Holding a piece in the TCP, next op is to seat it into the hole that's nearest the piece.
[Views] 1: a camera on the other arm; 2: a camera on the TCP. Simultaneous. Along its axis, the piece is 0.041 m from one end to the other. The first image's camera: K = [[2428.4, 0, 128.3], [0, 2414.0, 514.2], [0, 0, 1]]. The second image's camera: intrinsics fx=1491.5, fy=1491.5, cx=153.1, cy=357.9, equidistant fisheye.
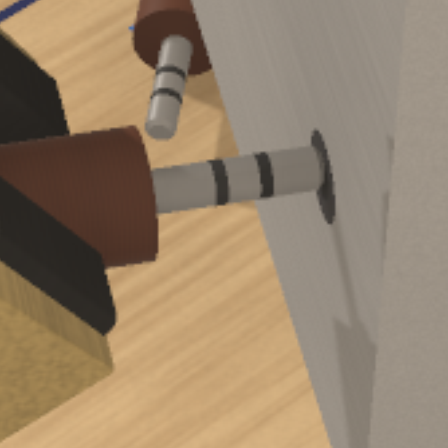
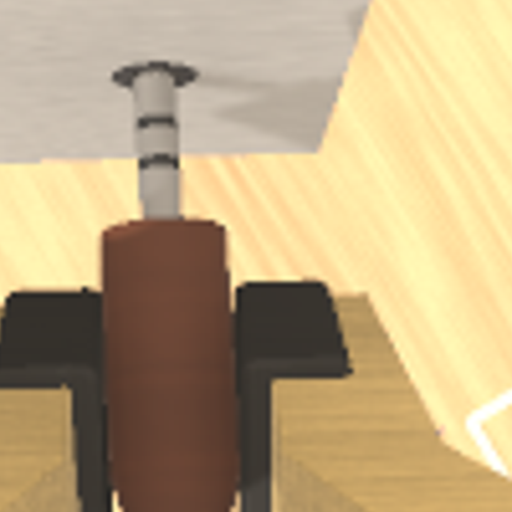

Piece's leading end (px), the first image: (320, 166)
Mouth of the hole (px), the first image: (323, 177)
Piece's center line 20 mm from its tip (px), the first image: (65, 205)
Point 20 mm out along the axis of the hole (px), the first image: (68, 220)
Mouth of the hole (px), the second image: (154, 76)
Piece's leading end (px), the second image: (153, 74)
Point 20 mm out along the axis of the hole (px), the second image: (162, 308)
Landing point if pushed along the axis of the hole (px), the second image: (153, 72)
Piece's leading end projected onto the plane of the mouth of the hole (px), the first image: (323, 166)
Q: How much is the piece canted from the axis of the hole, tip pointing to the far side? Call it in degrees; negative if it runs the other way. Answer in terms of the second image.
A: 3
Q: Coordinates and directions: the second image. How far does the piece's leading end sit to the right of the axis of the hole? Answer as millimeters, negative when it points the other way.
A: -0.1
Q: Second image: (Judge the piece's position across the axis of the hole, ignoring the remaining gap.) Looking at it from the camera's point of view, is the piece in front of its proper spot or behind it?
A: front
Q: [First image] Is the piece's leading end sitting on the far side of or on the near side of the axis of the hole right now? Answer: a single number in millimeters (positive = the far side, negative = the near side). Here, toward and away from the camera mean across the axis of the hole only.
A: -0.8
